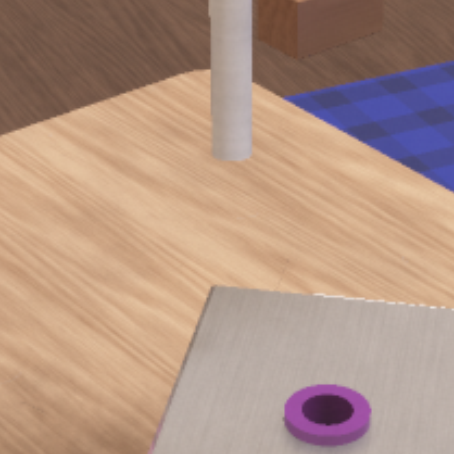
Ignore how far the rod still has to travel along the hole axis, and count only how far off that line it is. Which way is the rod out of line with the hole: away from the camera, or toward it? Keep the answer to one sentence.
It is out of line away from the camera.
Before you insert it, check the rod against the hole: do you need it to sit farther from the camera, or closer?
Closer
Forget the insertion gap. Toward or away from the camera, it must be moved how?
Toward the camera
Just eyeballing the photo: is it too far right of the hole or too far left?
It's too far left.
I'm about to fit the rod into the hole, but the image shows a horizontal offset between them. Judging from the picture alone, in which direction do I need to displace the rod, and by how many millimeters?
Right, 18 mm.
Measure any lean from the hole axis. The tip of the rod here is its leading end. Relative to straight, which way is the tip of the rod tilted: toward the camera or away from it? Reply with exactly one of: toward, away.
toward
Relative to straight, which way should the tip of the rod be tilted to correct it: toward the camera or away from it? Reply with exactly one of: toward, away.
away
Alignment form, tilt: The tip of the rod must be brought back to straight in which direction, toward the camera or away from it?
The tip must be brought back 8° away from the camera.
